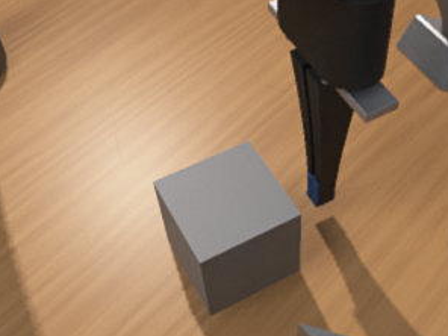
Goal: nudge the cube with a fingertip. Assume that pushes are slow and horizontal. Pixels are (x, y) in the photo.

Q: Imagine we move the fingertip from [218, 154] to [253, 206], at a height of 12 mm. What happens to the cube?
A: It slides, and turns clockwise by about 15° (seen from above).
